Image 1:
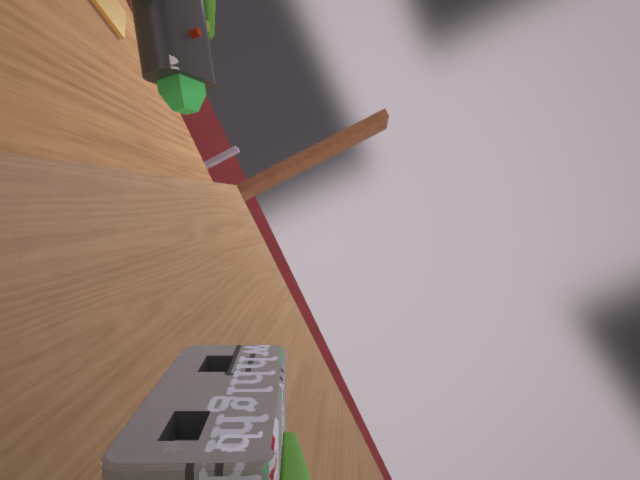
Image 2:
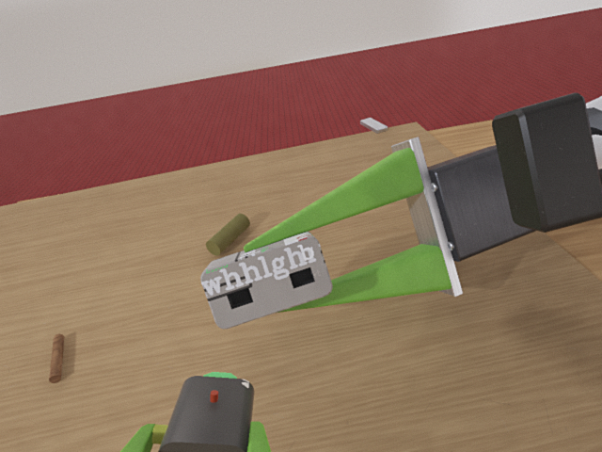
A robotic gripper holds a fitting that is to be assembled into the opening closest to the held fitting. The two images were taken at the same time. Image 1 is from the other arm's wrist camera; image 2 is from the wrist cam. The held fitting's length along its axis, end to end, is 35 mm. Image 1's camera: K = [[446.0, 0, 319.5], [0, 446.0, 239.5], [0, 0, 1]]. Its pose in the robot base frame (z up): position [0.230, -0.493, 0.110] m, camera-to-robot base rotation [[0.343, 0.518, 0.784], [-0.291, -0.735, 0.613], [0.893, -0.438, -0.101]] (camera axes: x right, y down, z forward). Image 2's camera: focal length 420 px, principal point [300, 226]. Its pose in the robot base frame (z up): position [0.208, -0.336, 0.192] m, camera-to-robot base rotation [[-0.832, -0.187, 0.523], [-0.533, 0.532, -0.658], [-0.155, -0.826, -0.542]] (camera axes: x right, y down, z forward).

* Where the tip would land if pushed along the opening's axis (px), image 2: [236, 316]
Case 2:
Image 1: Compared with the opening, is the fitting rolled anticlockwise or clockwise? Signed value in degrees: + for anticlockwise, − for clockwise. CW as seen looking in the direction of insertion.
-24
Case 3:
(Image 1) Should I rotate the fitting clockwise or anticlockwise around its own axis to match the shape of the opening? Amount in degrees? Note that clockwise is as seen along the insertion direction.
24° anticlockwise
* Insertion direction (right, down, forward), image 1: [-0.01, 0.99, 0.12]
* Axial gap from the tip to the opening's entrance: 67 mm
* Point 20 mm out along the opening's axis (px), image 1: [215, 291]
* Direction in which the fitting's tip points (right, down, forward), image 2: [-0.05, -0.25, 0.97]
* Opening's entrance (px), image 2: [240, 298]
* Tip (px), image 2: [221, 377]
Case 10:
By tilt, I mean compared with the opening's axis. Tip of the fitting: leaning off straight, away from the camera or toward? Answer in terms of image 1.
Toward
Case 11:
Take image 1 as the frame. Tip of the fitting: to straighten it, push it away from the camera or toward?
Away
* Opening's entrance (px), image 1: [216, 363]
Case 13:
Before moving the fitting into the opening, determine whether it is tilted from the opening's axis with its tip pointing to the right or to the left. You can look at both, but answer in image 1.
Right
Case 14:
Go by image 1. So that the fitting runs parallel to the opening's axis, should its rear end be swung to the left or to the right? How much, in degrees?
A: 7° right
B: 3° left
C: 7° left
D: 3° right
A
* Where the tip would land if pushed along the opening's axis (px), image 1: [191, 357]
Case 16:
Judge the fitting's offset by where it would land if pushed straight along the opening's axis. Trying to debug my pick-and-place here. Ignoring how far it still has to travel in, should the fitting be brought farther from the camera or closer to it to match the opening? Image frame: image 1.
Closer
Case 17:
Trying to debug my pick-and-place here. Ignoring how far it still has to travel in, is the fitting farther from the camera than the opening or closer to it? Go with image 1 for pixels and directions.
Farther
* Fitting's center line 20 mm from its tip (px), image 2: [212, 419]
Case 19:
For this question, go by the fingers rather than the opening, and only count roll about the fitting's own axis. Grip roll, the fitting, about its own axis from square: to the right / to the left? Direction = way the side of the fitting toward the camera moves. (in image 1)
Left
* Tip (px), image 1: [185, 111]
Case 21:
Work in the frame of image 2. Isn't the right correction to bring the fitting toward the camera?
Yes
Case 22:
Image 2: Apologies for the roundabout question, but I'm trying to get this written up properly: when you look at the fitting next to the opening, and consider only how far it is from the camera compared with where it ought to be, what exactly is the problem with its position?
It's too far from the camera
